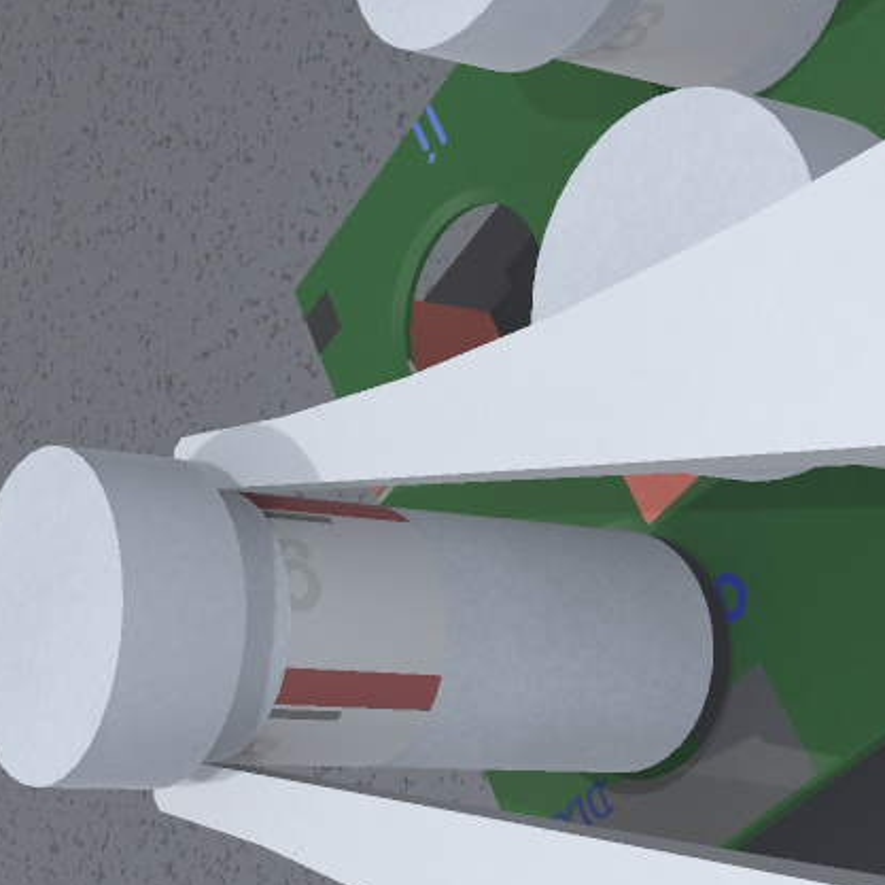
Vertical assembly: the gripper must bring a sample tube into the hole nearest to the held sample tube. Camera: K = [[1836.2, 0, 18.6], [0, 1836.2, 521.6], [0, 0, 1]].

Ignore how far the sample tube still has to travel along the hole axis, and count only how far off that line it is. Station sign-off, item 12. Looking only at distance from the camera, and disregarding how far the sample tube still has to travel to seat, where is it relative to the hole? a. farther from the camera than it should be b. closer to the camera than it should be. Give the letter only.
b
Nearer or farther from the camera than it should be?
nearer
